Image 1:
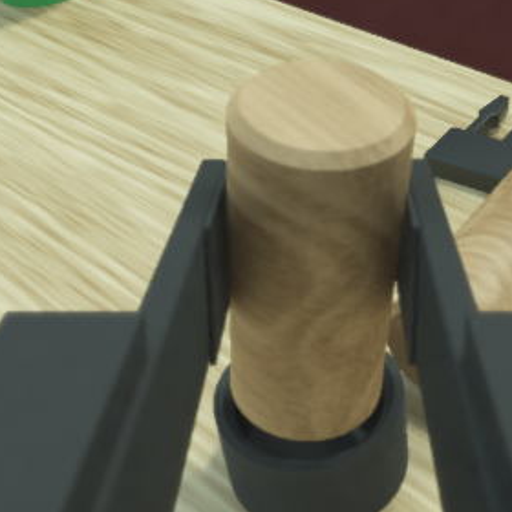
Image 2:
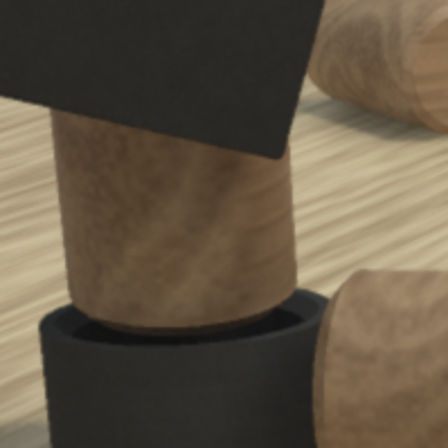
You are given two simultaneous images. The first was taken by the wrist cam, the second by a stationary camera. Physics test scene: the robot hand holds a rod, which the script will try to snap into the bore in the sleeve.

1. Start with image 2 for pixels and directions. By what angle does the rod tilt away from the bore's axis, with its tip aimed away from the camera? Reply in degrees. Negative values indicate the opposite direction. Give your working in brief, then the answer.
Tip at [184, 299]
10 mm back along its center line: [178, 226]
If it were straight, that would be at [178, 223]
The difference has a component of 2.2 px closer to the camera
At about 1.47 px/mm, that's 2.2 / 1.47 = 1.5 mm
Its rear end leans asin(1.5 / 10) = 9° that way, so its tip points farther from the camera
So: 9
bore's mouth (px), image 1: [308, 392]
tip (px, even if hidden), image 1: [305, 386]
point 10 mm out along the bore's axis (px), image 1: [302, 358]
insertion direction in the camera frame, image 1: [0.10, 0.77, 0.62]
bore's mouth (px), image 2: [187, 314]
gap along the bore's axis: 2.0 mm
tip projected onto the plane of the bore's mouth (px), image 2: [186, 314]
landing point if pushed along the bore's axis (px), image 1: [306, 393]
